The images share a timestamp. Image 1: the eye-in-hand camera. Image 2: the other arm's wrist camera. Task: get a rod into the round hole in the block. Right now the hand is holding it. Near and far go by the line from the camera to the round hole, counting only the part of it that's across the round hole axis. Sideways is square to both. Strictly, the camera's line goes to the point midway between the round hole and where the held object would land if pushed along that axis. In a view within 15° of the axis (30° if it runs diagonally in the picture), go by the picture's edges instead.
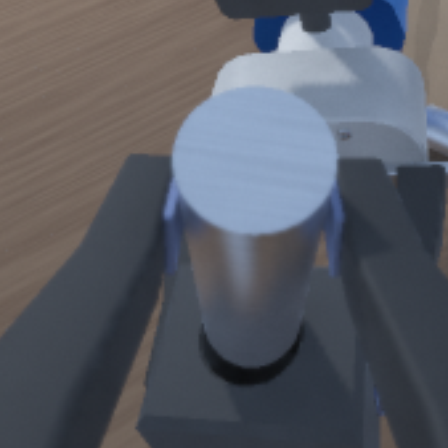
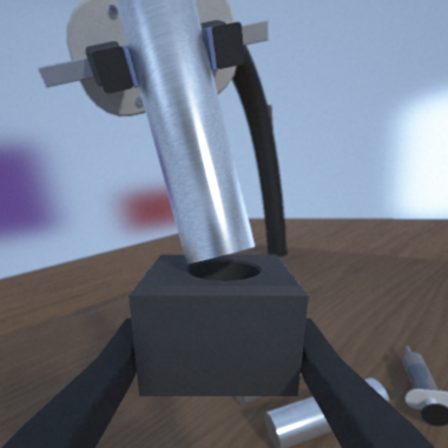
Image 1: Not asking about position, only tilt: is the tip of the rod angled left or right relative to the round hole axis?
Left

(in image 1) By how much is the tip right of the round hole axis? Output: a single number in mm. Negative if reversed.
2.2

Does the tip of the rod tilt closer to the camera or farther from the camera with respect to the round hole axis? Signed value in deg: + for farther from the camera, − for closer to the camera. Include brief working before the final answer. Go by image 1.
Tip at (252, 314)
50 mm back along its center line: (253, 247)
If it were straight, that would be at (203, 197)
The difference has a component of 57.3 px closer to the camera
At about 3.65 px/mm, that's 57.3 / 3.65 = 15.7 mm
Its back end leans asin(15.7 / 50) = 18° that way, so its tip points farther from the camera
Answer: 18
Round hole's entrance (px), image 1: (251, 332)
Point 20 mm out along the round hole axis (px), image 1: (234, 293)
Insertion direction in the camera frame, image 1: [0.20, 0.76, 0.62]
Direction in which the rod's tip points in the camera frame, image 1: [-0.02, 0.59, 0.81]
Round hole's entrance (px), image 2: (223, 268)
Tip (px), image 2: (220, 255)
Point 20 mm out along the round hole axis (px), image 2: (224, 216)
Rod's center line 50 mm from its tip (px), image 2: (185, 119)
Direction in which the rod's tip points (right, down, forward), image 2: [0.25, 0.96, 0.11]
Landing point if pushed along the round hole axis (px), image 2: (220, 270)
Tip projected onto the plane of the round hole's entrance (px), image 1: (256, 325)

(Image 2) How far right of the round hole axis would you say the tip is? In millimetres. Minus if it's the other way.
-1.2

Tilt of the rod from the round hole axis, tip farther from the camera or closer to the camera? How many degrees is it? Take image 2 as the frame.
Closer, 13°

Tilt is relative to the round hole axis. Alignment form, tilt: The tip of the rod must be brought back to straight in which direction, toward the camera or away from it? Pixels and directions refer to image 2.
The tip must be brought back 13° away from the camera.
